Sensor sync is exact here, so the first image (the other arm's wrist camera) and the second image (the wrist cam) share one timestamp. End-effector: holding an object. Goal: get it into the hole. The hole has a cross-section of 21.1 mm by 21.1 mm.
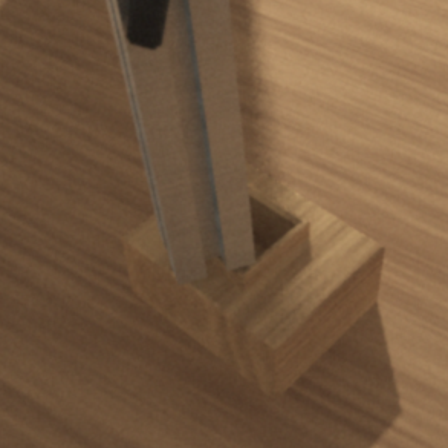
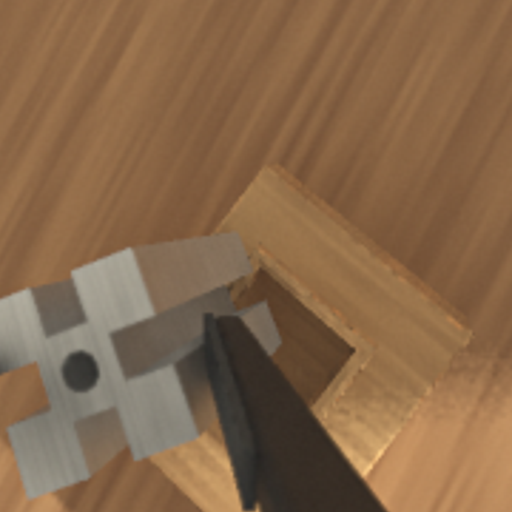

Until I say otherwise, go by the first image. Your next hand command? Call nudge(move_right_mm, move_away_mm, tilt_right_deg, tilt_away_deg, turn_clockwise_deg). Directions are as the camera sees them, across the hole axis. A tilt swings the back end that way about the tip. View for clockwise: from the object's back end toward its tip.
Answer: nudge(9.6, 9.3, 2, -1, -29)
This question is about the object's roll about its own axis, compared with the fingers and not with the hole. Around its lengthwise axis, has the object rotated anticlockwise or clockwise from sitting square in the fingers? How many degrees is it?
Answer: anticlockwise, 21 degrees
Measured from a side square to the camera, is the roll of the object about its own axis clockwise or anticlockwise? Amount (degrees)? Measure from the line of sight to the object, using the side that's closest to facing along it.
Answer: anticlockwise, 9 degrees
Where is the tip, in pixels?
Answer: (206, 246)
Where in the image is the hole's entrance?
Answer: (241, 224)
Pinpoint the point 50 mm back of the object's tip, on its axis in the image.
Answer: (179, 86)
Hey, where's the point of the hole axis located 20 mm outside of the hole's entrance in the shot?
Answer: (238, 168)
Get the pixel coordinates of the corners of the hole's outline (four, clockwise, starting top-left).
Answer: (185, 226), (240, 185), (296, 222), (243, 266)
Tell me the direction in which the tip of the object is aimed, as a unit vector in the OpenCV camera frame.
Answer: [-0.02, 0.65, 0.76]
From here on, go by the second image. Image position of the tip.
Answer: (208, 305)
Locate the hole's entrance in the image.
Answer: (270, 355)
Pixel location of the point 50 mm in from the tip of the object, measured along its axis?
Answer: (145, 338)
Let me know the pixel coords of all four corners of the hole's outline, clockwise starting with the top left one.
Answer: (259, 267), (356, 351), (282, 447), (188, 359)
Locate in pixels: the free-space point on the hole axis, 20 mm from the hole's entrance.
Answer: (255, 377)
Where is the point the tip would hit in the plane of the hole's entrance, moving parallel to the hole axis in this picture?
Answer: (210, 304)
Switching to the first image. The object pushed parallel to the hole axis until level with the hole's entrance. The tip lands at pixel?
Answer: (207, 252)
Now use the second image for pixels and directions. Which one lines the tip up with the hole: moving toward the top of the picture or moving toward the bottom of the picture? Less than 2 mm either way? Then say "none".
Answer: down
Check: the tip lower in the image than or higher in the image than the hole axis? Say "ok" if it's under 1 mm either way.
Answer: higher
